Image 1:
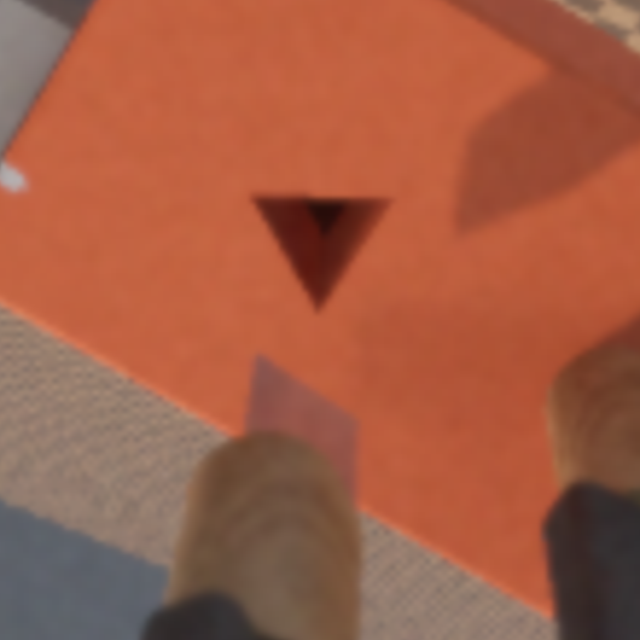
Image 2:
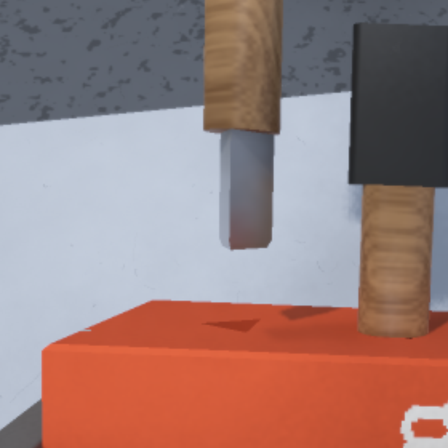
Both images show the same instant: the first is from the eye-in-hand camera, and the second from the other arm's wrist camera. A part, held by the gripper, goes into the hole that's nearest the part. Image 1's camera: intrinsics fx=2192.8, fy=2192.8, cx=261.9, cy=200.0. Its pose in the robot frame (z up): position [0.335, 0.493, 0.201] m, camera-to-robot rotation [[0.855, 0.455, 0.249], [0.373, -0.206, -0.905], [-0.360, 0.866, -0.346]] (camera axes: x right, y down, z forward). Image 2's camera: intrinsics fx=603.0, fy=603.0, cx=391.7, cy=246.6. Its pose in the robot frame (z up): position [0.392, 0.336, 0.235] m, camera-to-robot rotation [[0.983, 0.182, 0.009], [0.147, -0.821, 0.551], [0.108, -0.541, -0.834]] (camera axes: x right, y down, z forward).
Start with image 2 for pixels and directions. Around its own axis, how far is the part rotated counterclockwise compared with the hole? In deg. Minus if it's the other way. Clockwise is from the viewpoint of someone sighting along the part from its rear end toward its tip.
-34

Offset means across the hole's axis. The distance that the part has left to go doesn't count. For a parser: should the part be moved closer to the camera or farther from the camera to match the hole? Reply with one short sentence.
It should be moved farther from the camera.

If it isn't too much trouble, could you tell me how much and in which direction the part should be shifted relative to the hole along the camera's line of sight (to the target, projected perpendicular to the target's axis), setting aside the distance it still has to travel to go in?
6.6 mm away from the camera

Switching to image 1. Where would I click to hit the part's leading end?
(287, 406)

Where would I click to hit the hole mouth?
(320, 236)

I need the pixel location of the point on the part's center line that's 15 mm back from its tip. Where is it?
(274, 522)

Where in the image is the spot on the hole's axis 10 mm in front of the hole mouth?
(315, 292)

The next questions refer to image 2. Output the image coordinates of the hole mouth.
(236, 324)

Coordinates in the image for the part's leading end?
(240, 247)

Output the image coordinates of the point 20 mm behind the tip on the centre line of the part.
(242, 91)

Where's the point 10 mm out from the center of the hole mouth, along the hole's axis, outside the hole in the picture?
(237, 254)

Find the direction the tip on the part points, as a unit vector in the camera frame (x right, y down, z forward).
[-0.04, 1.00, 0.08]

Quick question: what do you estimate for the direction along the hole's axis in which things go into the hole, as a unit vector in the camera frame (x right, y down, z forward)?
[-0.04, 1.00, 0.08]

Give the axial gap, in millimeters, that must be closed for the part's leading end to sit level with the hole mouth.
11.6 mm

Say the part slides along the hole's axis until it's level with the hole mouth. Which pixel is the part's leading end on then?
(238, 335)

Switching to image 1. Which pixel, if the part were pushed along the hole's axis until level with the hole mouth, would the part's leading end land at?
(295, 333)
